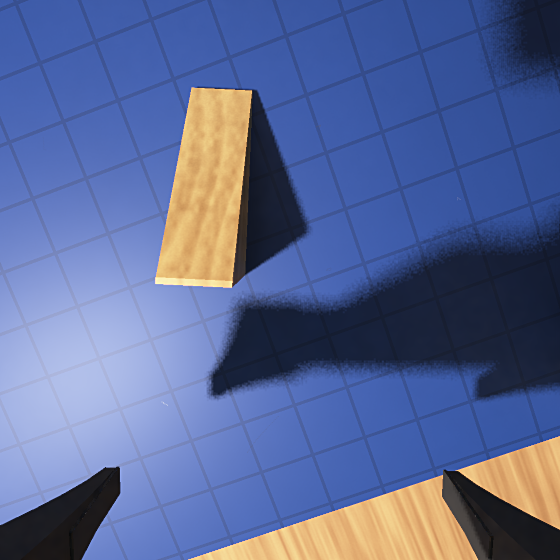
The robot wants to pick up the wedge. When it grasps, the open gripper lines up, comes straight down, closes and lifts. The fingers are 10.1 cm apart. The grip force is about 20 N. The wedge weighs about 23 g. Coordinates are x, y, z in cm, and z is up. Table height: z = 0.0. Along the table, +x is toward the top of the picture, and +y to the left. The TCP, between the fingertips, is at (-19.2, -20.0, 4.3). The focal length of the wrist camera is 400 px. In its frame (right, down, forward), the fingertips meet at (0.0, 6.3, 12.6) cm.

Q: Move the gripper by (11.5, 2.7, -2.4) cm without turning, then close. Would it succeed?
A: No
